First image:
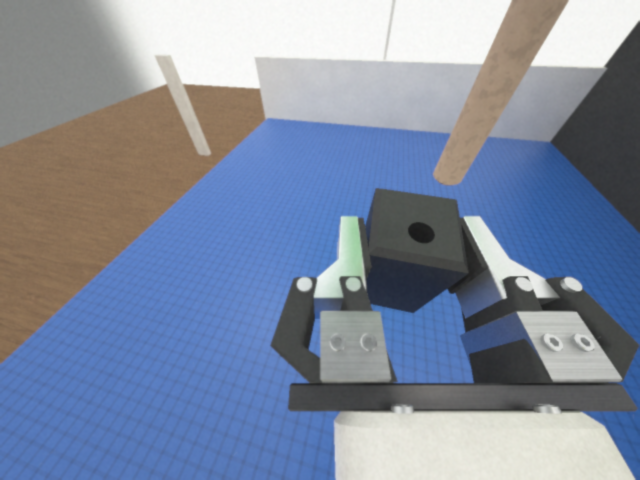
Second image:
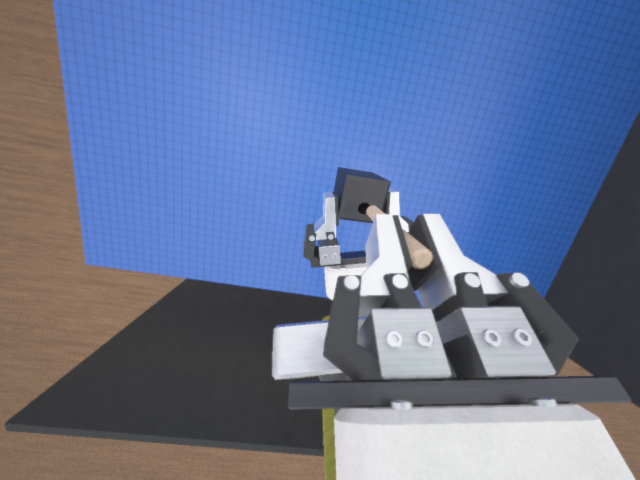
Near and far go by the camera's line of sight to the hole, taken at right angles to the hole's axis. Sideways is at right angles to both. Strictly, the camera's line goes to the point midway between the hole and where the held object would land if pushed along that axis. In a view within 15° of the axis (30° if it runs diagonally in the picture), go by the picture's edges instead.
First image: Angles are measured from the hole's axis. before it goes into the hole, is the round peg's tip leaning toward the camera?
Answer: yes

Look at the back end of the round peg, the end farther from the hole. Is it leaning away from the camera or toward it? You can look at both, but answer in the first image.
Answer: Away

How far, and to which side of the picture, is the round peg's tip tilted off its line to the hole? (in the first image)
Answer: 4° to the right

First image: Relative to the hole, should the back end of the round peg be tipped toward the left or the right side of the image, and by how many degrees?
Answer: Toward the right side, 4 degrees

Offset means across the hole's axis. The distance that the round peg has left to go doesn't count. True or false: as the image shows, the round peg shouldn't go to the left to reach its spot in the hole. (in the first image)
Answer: True

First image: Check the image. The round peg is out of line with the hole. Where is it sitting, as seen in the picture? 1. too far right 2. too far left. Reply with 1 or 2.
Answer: 2

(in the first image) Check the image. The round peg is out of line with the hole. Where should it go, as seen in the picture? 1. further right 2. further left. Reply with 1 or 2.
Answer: 1

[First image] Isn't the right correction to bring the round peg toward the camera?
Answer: Yes

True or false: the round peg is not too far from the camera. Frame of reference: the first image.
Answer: False

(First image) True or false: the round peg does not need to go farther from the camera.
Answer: True
